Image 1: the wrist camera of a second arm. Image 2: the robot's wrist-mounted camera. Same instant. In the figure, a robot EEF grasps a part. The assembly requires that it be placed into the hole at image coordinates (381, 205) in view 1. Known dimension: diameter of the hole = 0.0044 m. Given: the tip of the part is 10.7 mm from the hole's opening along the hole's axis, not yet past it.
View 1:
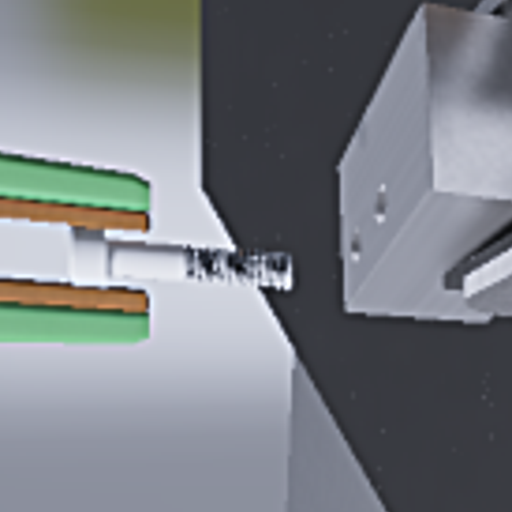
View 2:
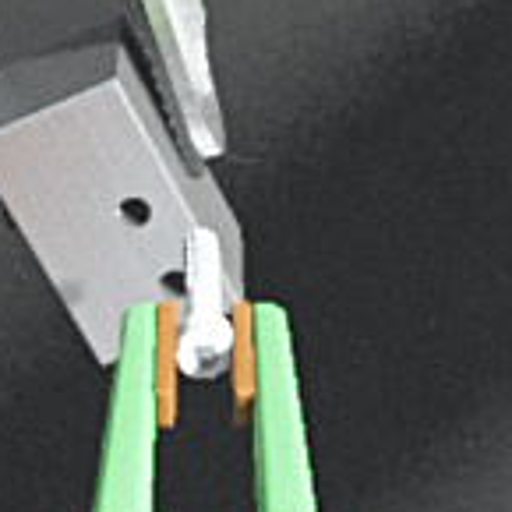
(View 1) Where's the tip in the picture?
(289,270)
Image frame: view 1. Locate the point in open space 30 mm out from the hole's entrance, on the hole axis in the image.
(107,172)
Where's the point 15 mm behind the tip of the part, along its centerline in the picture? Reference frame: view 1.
(150,260)
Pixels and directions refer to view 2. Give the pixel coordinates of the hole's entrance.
(134,212)
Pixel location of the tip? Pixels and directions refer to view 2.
(199,243)
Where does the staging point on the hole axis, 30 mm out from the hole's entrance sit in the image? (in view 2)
(124,351)
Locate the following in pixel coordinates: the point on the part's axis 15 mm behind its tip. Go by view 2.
(202,313)
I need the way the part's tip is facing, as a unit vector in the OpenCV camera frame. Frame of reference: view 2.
[-0.02, -0.37, 0.93]
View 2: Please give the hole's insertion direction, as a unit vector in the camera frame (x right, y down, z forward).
[0.00, -0.37, 0.93]
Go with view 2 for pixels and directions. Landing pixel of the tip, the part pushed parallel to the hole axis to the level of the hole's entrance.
(200,199)
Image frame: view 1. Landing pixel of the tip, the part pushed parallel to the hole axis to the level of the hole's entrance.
(380,279)
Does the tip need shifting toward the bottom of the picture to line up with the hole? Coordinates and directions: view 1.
No
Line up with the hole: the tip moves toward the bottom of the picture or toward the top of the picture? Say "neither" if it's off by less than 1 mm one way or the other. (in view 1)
Up
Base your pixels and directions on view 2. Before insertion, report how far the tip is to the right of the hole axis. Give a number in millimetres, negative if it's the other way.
8.1
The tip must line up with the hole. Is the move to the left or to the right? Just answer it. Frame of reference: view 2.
Left
